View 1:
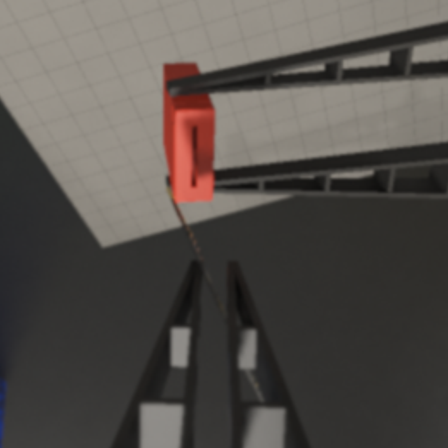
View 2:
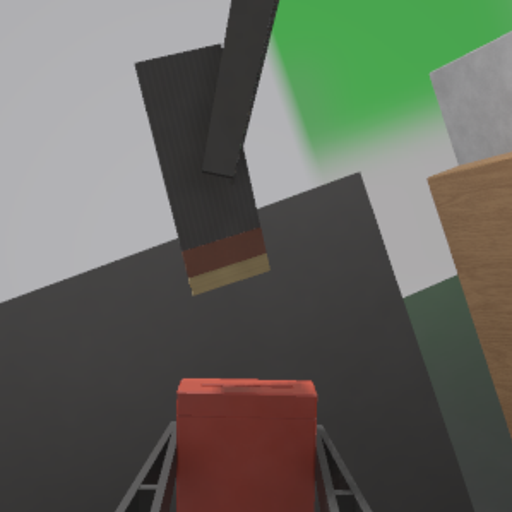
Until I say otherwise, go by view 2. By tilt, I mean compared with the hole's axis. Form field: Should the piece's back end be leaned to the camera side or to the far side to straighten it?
The back end should be leaned 11.7° to the far side.
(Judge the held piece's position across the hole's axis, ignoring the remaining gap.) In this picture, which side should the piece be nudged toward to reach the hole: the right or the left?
It should be nudged toward the right.
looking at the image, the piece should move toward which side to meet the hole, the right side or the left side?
the right side
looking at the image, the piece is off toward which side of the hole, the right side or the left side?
the left side
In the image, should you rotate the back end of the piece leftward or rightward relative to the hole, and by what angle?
Rightward, 13.1°
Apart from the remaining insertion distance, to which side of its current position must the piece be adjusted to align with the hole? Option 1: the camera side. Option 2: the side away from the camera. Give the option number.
1
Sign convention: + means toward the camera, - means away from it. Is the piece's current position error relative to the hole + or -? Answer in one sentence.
The error is -.
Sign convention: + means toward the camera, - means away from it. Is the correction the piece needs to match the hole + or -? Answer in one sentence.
The correction is +.
